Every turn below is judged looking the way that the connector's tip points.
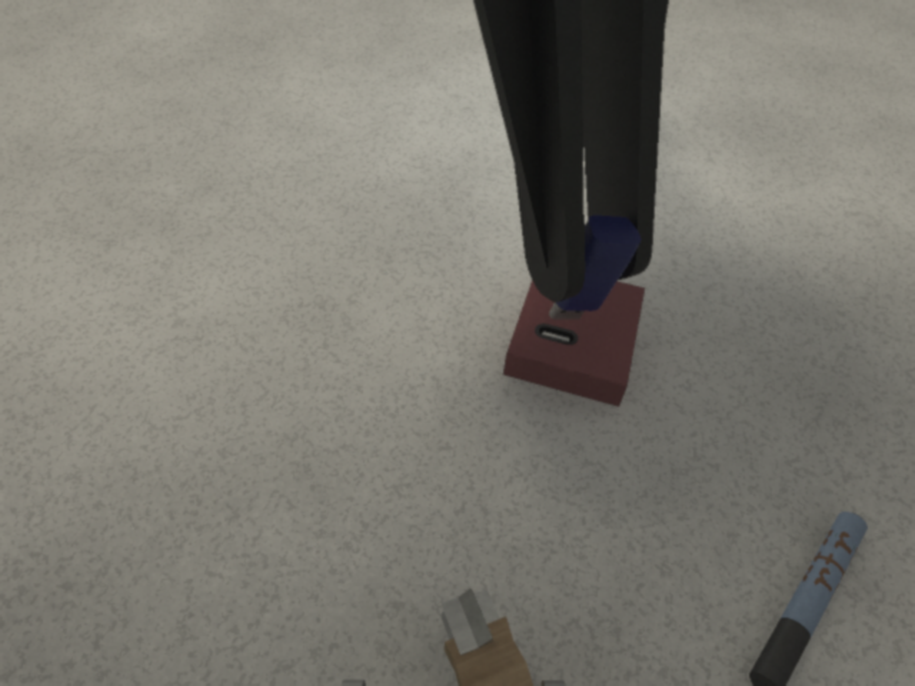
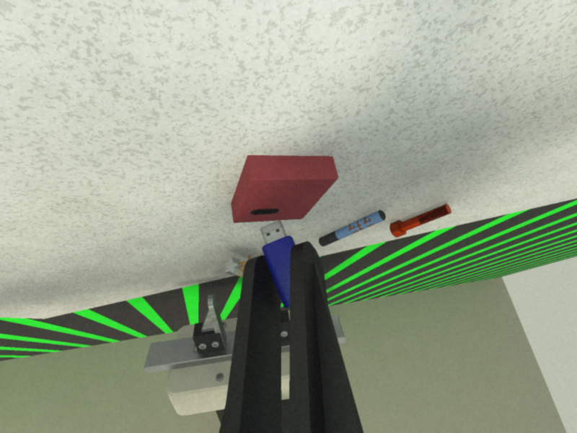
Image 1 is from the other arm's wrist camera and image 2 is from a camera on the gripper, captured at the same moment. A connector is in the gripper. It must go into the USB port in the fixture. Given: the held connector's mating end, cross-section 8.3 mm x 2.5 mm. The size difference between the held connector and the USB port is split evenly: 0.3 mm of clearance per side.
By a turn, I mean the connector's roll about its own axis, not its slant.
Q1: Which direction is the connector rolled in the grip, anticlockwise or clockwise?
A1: clockwise

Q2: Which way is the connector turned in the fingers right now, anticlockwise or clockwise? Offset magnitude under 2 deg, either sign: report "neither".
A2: clockwise

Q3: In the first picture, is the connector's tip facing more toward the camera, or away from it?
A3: away
